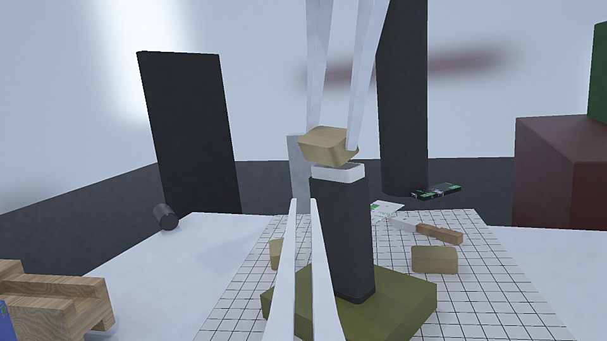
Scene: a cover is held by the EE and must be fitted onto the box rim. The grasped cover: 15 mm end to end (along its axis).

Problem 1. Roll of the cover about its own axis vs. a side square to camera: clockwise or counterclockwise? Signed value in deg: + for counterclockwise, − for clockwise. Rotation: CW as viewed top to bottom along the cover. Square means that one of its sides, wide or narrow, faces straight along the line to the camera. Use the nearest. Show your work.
Across its bottom, its midline runs from (319, 164) to (342, 146)
Square to the camera, that would run from (315, 160) to (347, 148)
So it's rolled about 35° counterclockwise
Final answer: 35
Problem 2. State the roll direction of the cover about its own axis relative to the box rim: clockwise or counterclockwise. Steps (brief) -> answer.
Across its bottom, its midline runs from (319, 164) to (342, 146)
Matched to the box rim, that would run from (321, 164) to (340, 145)
So it's rolled about 10° clockwise
Final answer: clockwise
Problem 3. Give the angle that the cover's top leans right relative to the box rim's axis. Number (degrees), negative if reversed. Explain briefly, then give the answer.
Bottom at (331, 154)
10 mm back along its center line: (326, 141)
If it were straight, that would be at (329, 139)
The difference has a component of 3.8 px left
At about 1.55 px/mm, that's 3.8 / 1.55 = 2.5 mm
Its top leans asin(2.5 / 10) = 14° that way, so its bottom points right
Final answer: -14
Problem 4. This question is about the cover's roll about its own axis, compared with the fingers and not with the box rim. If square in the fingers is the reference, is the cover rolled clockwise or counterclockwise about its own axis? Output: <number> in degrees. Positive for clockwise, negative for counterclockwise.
1
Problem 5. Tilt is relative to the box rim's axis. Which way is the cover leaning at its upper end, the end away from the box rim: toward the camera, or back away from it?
Toward the camera
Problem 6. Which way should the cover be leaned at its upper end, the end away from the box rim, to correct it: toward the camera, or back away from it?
Back away from it
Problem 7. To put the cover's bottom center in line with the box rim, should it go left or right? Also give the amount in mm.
3.3 mm right
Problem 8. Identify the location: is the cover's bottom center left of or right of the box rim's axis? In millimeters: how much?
3.3 mm left
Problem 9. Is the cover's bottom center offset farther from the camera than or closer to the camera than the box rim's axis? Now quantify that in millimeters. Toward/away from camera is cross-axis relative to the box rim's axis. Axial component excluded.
Can't tell exactly from this view: probably between 6.0 mm closer and 6.0 mm farther. A closer look or another angle would help.
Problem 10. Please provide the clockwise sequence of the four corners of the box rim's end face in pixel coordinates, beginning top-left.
(309, 166), (326, 160), (365, 163), (349, 170)
